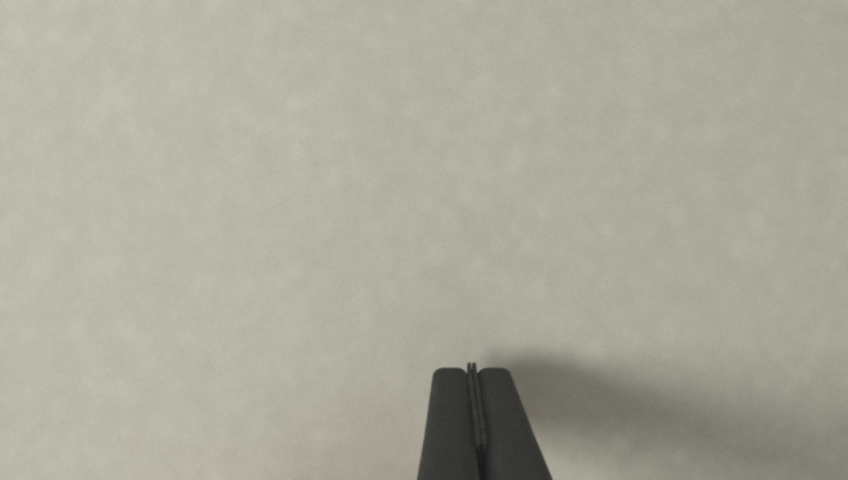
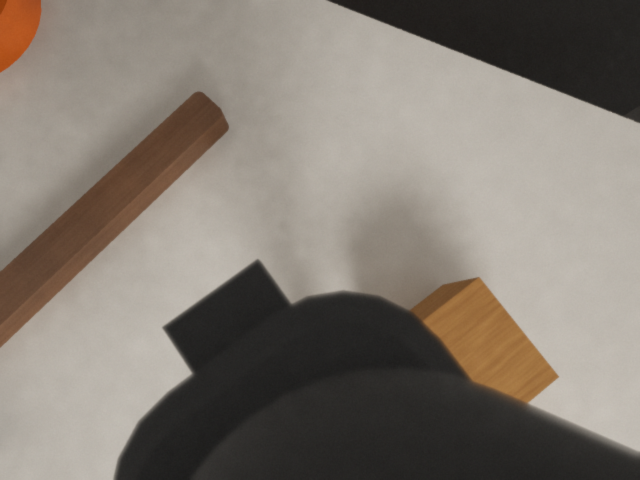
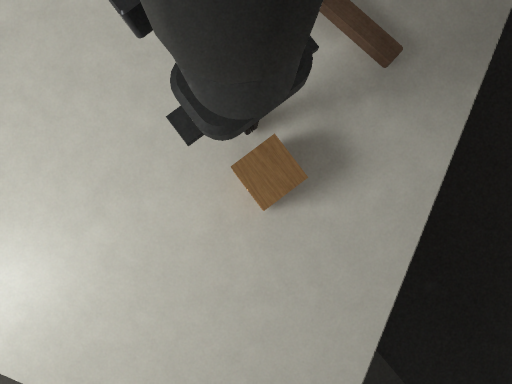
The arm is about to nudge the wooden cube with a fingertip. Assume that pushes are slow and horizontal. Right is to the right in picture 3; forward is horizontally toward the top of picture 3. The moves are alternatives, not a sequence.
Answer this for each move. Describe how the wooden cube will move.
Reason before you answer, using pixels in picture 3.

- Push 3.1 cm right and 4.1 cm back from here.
Center of mass: (268, 174)
Path: (247, 125) to (278, 166)
Looking along the push, its line passes 1.4 cm left of the center of mass.
Pushing on the left turns it clockwise.
Answer: It slides, and turns clockwise by about 20° (seen from above).

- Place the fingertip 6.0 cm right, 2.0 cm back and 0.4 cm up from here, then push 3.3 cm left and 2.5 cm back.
Center of mass: (268, 174)
Path: (309, 144) to (275, 170)
The line of the push goes through the center of mass.
That leaves almost no lever to turn it.
Answer: It slides along with almost no turn.

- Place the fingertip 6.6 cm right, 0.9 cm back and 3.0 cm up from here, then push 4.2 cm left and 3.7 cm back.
Center of mass: (268, 174)
Path: (320, 127) to (273, 168)
The line of the push goes through the center of mass.
That leaves almost no lever to turn it.
Answer: It slides along with almost no turn.

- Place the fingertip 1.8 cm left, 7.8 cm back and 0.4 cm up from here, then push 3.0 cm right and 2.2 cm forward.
Center of mass: (268, 174)
Path: (228, 205) to (259, 182)
Looking along the push, its line passes 0.1 cm left of the center of mass.
That leaves almost no lever to turn it.
Answer: It slides along with almost no turn.

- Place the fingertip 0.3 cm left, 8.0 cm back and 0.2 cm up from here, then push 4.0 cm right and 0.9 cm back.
Center of mass: (268, 174)
Path: (243, 206) to (285, 215)
Looking along the push, its line passes 3.4 cm right of the center of mass.
Pushing on the right turns it counterclockwise.
Answer: It slides, and turns counterclockwise by about 30° (seen from above).
